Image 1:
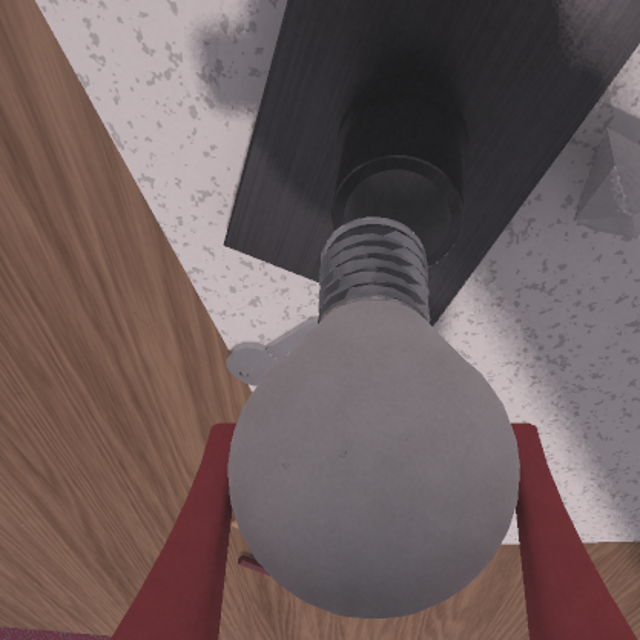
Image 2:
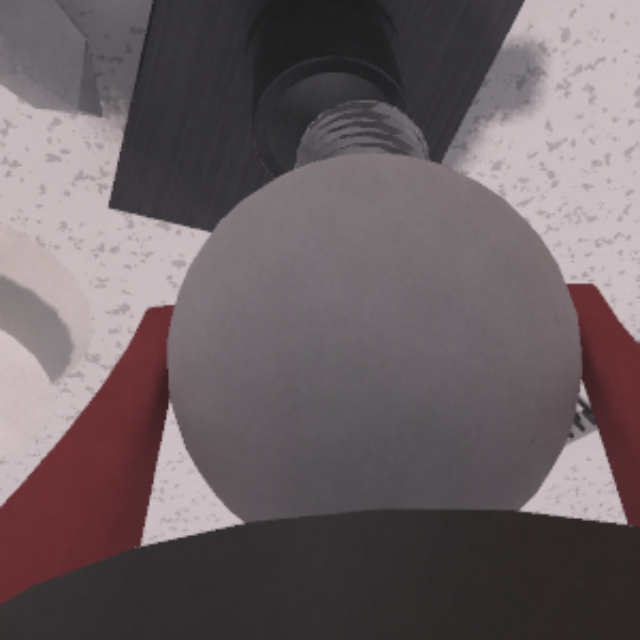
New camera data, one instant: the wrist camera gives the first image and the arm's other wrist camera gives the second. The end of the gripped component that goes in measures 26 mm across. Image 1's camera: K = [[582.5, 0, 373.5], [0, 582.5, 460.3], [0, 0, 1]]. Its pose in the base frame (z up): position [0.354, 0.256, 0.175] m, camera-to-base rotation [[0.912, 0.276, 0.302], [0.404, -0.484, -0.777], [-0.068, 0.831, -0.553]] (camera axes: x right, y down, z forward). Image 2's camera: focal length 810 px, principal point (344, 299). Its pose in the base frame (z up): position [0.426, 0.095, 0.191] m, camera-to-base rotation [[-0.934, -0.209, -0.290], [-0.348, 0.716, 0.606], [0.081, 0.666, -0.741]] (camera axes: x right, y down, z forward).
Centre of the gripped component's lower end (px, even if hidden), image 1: (373, 258)
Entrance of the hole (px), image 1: (396, 221)
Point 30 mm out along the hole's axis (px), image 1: (390, 301)
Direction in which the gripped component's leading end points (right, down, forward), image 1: [0.00, -0.88, 0.48]
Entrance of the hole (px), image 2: (332, 132)
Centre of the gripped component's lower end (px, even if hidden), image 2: (362, 158)
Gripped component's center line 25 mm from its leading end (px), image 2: (365, 227)
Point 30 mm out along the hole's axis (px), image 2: (344, 217)
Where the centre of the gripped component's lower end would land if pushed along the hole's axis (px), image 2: (355, 124)
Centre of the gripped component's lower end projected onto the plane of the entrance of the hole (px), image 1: (377, 225)
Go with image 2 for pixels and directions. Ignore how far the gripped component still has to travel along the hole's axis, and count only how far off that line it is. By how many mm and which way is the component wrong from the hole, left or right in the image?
5.0 mm right
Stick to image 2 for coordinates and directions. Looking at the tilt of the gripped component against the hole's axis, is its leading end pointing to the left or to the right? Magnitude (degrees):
3° right
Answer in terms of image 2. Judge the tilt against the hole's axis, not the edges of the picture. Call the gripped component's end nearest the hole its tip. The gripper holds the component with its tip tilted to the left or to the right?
The tip is tilted to the right.
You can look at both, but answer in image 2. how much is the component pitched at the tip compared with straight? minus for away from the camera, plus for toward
-5°
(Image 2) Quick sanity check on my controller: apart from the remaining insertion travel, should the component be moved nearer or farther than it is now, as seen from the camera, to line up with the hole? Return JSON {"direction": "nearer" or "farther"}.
{"direction": "farther"}
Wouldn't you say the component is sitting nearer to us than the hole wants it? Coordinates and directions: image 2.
Yes
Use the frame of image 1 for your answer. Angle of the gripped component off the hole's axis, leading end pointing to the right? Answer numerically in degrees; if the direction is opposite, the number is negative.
-4
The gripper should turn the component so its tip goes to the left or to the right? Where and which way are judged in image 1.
So the tip goes to the right.
